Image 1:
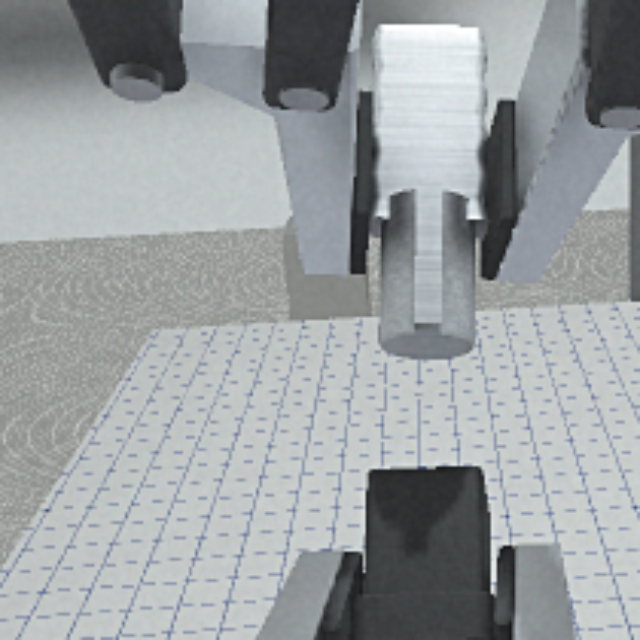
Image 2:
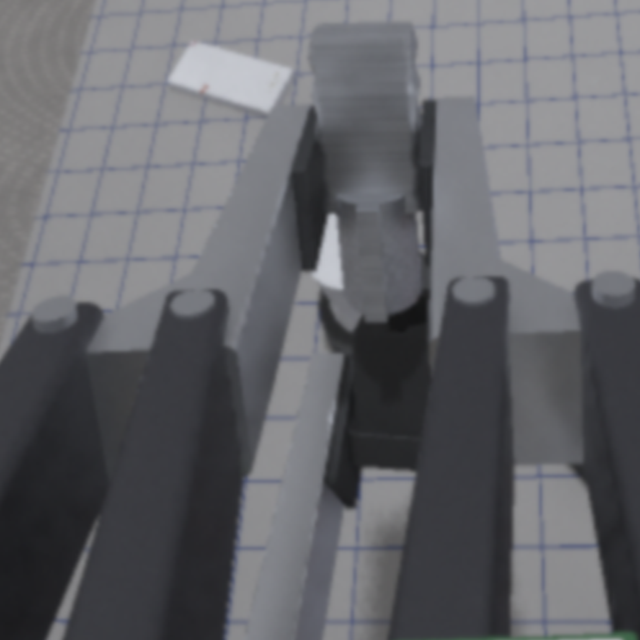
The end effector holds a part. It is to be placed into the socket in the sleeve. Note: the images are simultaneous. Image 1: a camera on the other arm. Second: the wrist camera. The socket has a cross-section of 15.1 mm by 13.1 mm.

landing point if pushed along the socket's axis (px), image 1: (426, 435)
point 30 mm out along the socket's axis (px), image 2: (399, 150)
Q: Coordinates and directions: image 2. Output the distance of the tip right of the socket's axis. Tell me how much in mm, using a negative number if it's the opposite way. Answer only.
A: -3.8
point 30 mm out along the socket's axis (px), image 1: (432, 305)
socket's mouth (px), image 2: (406, 310)
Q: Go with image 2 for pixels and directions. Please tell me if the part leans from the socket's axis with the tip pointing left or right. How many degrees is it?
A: right, 2°
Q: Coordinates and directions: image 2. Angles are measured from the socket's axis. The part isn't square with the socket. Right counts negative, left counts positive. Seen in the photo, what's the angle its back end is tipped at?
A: 2°
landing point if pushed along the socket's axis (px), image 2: (386, 366)
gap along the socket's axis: 12.6 mm
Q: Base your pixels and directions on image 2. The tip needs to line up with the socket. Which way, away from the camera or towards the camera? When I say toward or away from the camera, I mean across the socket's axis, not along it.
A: away
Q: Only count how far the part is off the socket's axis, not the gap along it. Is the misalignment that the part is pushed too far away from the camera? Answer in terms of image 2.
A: No
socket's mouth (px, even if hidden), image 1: (431, 491)
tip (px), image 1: (427, 347)
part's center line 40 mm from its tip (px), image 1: (429, 72)
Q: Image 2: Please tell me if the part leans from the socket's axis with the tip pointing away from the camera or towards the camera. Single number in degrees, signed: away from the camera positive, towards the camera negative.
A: 10
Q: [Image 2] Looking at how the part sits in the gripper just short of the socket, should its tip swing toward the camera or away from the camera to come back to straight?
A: Its tip should swing 10° toward the camera.
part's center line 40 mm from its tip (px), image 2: (364, 62)
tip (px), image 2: (382, 292)
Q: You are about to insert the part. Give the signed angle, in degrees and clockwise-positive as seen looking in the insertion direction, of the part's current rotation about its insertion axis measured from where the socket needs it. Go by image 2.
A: -6°
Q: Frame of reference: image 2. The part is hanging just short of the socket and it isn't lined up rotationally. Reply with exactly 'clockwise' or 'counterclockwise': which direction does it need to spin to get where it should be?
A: clockwise
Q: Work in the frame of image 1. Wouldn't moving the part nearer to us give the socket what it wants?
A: No
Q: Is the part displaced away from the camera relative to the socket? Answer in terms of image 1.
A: No
